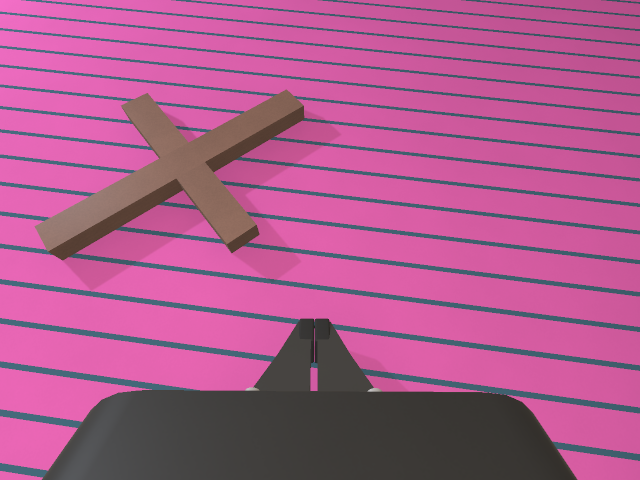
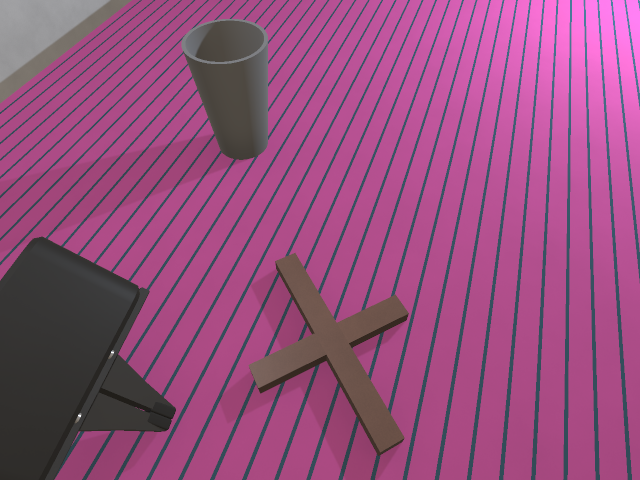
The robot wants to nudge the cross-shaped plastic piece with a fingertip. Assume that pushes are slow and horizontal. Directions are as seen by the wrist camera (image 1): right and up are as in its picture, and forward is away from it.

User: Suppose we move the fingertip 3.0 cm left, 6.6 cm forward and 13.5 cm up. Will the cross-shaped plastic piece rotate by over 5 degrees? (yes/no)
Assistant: yes
